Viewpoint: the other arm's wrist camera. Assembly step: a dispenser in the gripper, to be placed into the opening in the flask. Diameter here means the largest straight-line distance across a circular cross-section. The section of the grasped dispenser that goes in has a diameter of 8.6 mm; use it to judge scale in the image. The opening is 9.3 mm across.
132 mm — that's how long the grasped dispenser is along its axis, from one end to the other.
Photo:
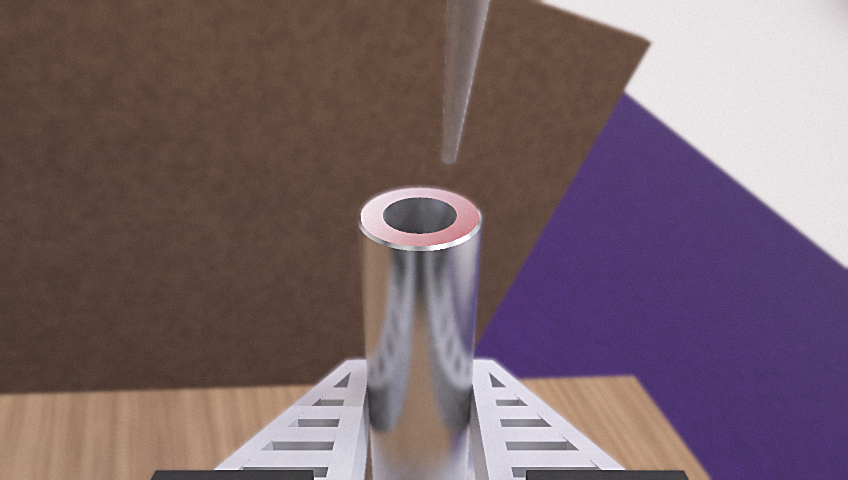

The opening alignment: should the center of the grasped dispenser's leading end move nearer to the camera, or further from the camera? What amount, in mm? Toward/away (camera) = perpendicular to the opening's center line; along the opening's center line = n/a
nearer, 0.8 mm
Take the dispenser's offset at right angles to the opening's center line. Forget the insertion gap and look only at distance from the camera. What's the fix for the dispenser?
Move it toward the camera.
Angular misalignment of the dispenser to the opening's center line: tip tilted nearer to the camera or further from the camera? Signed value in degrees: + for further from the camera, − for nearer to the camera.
9
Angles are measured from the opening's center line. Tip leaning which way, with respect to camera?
Away from the camera.
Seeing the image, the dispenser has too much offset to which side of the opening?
The right
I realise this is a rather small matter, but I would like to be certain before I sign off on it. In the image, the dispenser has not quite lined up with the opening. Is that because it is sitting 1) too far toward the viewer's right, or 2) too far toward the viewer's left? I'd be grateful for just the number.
1
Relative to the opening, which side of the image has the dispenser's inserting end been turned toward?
Left
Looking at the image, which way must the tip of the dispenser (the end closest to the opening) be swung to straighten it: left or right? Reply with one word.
right
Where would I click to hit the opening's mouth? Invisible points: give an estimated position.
(419, 214)
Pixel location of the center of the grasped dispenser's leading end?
(448, 160)
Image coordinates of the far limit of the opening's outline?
(420, 197)
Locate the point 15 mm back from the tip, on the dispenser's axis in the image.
(463, 40)
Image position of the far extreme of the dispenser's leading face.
(448, 156)
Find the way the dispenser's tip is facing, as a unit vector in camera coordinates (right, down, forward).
[-0.07, 0.76, 0.65]
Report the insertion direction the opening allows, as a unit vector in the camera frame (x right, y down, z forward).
[0.00, 0.85, 0.52]
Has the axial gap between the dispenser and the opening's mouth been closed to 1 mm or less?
no
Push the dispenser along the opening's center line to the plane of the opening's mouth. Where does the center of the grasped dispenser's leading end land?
(447, 211)
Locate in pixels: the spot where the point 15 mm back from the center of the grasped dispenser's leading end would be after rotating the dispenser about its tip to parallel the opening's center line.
(451, 33)
